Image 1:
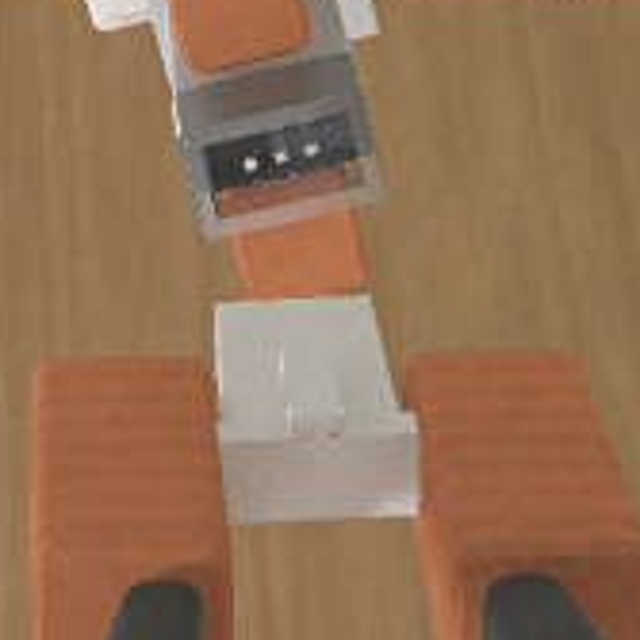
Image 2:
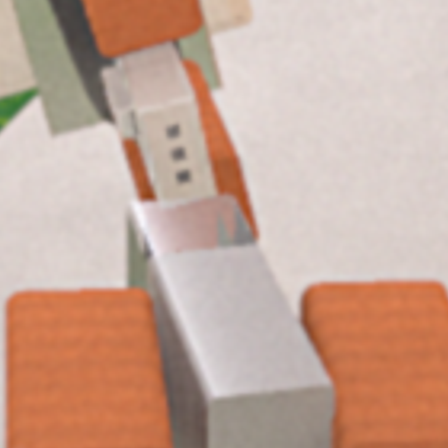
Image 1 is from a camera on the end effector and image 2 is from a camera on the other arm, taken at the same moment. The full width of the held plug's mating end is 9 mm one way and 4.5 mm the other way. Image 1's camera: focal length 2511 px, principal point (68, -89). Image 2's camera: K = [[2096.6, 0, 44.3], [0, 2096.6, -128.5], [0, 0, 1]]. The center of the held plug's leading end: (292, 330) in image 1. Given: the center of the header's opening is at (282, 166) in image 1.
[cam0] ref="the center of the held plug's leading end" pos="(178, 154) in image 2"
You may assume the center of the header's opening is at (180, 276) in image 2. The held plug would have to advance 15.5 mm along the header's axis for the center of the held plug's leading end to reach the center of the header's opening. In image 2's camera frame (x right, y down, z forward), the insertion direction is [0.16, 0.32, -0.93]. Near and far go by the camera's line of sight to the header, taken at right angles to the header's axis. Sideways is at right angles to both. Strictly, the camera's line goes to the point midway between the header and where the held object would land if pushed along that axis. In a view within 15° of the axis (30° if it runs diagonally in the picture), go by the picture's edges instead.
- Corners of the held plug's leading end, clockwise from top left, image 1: (213, 300), (369, 292), (369, 360), (216, 368)
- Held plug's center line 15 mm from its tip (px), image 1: (318, 474)
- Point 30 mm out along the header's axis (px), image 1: (326, 396)
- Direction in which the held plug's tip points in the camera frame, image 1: [-0.01, -0.35, 0.94]
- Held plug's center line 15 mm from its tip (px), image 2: (147, 73)
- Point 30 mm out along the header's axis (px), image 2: (100, 95)
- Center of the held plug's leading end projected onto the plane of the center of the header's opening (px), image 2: (227, 253)
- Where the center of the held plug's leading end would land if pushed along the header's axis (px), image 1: (272, 218)
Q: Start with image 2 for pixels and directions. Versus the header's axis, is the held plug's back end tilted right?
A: Yes
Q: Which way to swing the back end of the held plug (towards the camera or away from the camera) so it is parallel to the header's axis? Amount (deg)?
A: Towards, 1°
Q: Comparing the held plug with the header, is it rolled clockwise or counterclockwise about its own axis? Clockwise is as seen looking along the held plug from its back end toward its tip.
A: Clockwise
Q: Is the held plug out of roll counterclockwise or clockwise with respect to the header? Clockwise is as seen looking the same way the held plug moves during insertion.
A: Clockwise
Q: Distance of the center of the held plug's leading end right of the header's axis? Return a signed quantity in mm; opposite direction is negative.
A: 4
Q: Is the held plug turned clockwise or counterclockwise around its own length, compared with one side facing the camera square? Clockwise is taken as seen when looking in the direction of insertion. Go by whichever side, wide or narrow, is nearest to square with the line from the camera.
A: Counterclockwise
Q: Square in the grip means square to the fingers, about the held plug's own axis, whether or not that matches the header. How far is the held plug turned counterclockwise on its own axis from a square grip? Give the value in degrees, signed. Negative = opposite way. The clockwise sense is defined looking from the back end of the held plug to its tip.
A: 2
